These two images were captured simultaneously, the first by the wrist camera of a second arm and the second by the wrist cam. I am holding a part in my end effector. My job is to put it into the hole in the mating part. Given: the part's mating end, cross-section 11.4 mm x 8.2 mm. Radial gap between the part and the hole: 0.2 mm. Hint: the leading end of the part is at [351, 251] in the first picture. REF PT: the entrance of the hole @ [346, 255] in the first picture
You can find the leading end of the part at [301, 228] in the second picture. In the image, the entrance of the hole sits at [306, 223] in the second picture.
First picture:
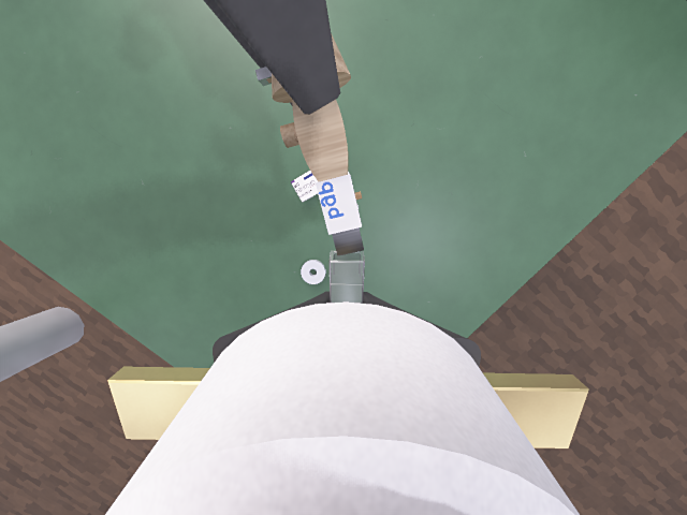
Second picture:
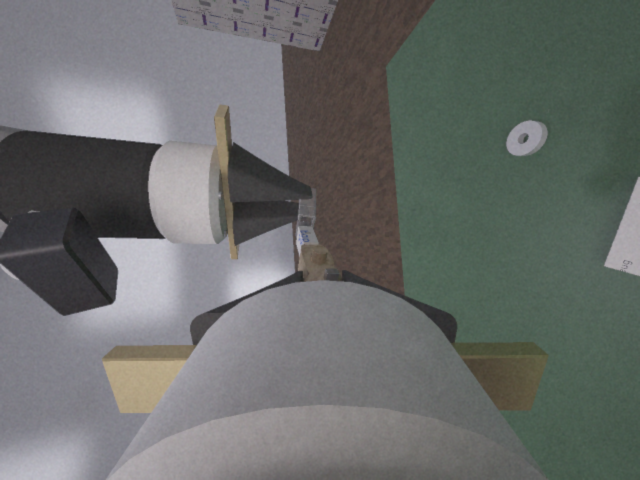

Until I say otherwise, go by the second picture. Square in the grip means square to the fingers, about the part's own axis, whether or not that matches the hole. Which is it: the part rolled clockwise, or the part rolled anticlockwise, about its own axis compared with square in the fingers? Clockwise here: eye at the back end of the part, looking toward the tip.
Clockwise

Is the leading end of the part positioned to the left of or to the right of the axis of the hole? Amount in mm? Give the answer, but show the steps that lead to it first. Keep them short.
Tip at [301, 228], hole at [306, 223]
Gap along the axis ≈ 3.4 mm
Pushed straight in, it lands at [302, 225]
Its miss has a component of 4.0 px to the left
Scale that way ≈ 1.37 px/mm
Offset = 4.0 / 1.37 = 2.9 mm
=> 2.9 mm left

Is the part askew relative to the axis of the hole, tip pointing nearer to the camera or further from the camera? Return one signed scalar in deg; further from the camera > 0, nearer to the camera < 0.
14

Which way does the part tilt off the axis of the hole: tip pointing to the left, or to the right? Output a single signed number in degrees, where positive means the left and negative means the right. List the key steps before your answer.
Tip at [301, 228]
50 mm back along its center line: [316, 271]
If it were straight, that would be at [297, 285]
The difference has a component of 17.4 px to the right
At about 1.76 px/mm, that's 17.4 / 1.76 = 9.9 mm
Its back end leans asin(9.9 / 50) = 11° that way, so its tip points to the left
=> 11
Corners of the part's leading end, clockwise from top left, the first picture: [339, 251], [363, 246], [363, 250], [338, 256]
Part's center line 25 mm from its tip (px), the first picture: [337, 193]
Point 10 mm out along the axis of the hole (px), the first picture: [347, 234]
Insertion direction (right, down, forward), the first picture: [-0.01, 0.91, 0.42]
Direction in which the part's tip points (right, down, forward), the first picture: [0.24, 0.94, 0.24]
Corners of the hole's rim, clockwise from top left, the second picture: [301, 216], [313, 218], [310, 230], [299, 228]
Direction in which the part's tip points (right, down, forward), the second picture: [-0.22, -0.52, 0.82]
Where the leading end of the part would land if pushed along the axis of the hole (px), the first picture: [350, 258]
